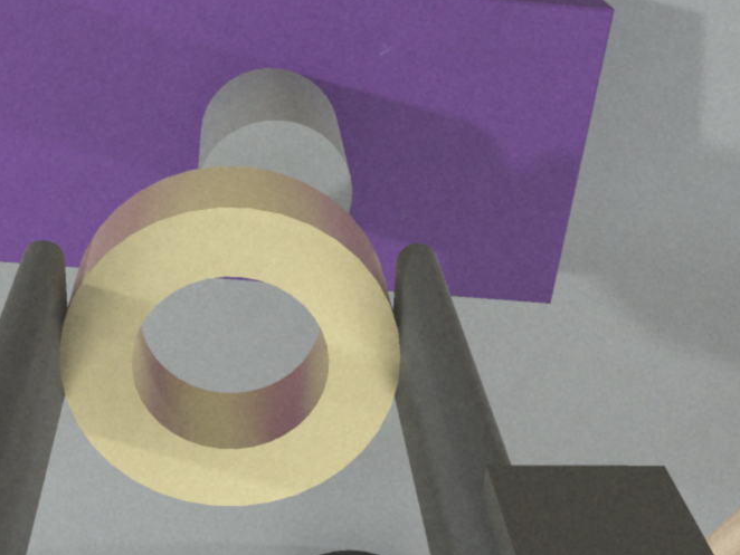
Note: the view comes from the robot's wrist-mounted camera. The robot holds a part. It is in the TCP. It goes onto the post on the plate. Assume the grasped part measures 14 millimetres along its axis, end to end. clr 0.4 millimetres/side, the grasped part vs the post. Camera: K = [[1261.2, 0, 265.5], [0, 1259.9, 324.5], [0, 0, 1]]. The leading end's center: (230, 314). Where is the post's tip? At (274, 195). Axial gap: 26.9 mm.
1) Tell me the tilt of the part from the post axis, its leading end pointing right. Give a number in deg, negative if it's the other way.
0
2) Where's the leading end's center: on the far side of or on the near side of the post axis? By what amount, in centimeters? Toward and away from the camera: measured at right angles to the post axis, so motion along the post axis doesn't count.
far side, 0.60 cm
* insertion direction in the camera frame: [-0.02, -0.45, 0.89]
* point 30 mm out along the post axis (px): (281, 280)
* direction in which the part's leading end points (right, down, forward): [-0.02, -0.46, 0.89]
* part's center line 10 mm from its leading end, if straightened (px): (230, 349)
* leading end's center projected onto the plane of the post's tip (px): (231, 234)
